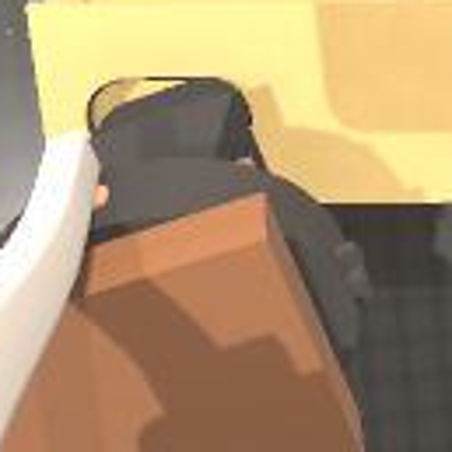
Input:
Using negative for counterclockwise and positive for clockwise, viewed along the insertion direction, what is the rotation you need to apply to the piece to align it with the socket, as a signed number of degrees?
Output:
+19°

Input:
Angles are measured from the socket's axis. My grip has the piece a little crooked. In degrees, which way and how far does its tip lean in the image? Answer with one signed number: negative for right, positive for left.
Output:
3°

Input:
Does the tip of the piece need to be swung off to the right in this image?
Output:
Yes.

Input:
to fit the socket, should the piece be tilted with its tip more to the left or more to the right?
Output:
right

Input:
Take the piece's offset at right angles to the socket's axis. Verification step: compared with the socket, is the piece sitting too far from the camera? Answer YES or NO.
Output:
NO

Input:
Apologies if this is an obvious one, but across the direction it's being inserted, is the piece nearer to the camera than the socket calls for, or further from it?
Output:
nearer

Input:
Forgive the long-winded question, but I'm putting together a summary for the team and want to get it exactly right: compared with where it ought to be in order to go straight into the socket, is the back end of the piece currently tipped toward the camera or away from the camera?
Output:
Away

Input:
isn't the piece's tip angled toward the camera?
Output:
yes

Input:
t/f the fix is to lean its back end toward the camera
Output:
true
